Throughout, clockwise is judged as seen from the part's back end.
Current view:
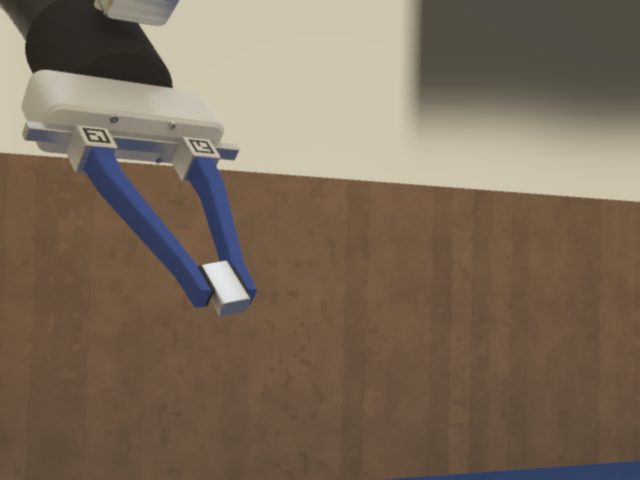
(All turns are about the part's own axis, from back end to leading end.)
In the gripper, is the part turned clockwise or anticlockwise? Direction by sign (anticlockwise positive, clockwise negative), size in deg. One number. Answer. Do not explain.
-13
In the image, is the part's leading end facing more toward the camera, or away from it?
toward
